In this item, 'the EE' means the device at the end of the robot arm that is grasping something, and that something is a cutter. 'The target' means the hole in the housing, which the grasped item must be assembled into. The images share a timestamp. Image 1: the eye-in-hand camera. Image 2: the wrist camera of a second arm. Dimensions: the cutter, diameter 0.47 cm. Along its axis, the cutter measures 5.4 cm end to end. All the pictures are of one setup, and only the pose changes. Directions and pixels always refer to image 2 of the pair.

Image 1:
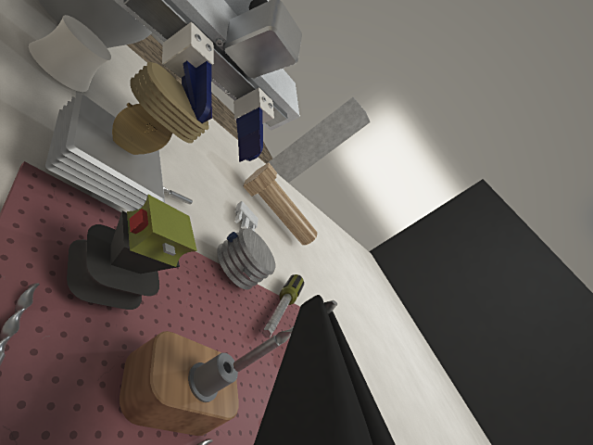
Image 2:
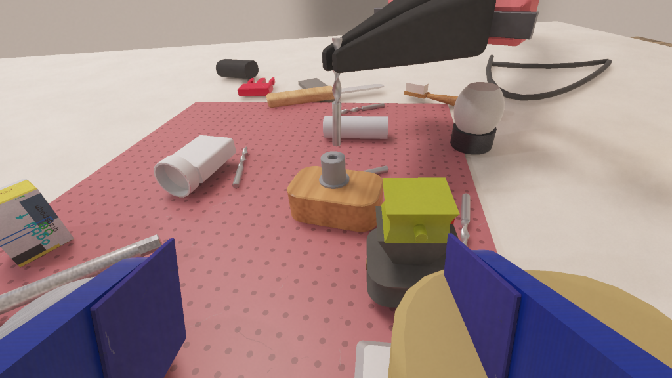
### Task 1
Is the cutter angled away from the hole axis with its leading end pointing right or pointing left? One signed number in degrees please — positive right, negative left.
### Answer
-3
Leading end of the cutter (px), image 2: x=336, y=144
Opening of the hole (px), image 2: x=332, y=156
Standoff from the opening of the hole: 0.0058 m

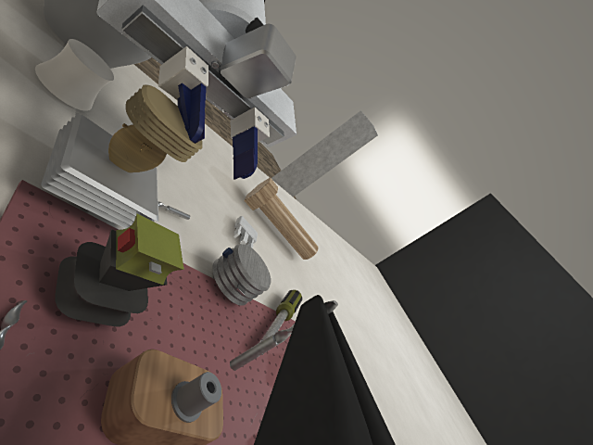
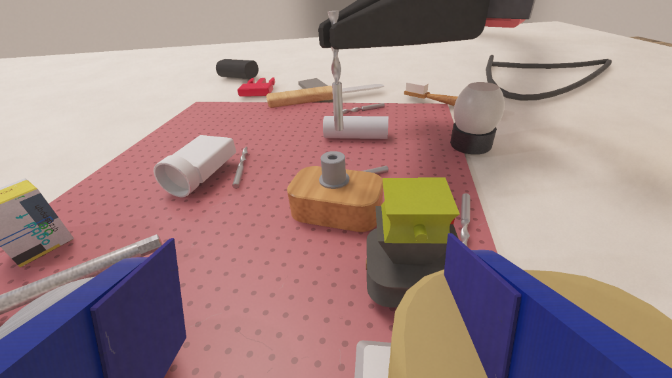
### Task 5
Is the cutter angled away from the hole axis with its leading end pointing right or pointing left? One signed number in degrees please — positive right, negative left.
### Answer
0
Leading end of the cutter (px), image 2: x=339, y=129
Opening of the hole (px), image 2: x=332, y=156
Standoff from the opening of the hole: 0.0167 m

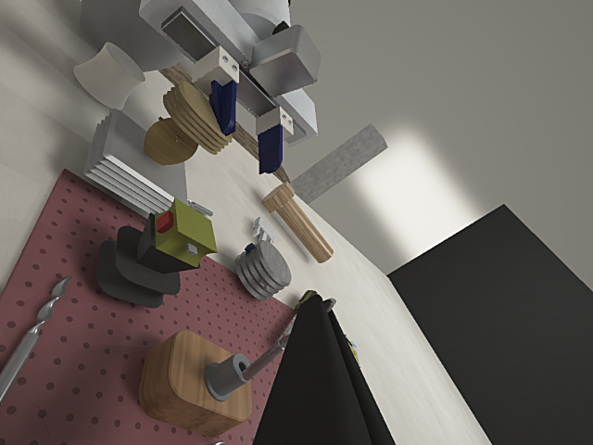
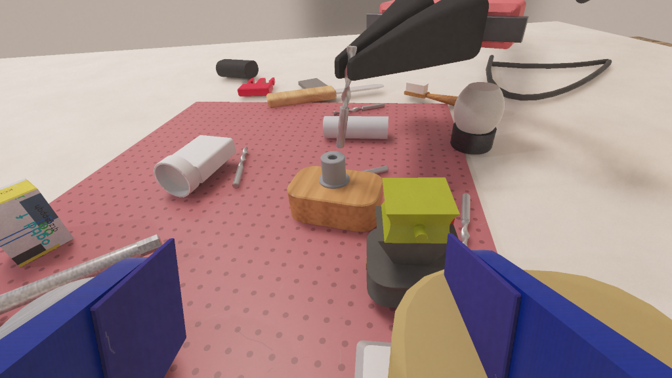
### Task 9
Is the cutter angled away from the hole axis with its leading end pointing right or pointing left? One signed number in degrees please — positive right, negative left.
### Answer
-8
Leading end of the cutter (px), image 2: x=340, y=146
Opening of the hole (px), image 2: x=332, y=156
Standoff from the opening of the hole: 0.0030 m

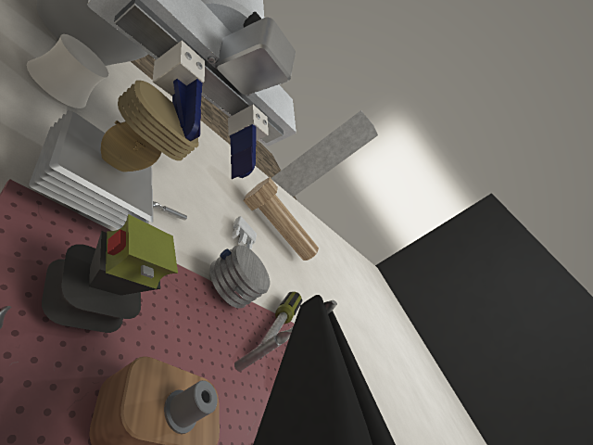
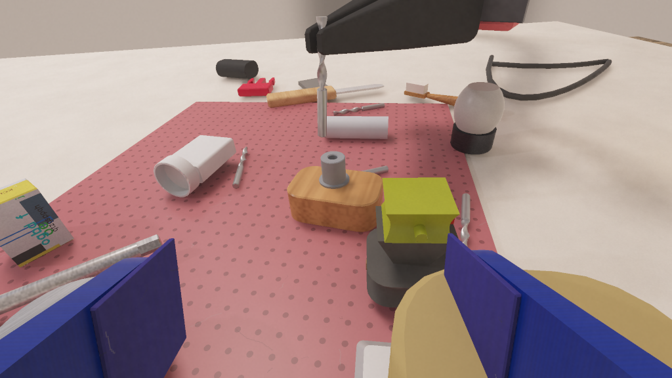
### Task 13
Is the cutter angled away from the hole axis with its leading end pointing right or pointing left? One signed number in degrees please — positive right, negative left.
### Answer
-4
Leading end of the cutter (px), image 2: x=322, y=135
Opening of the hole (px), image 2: x=332, y=156
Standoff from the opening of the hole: 0.0156 m
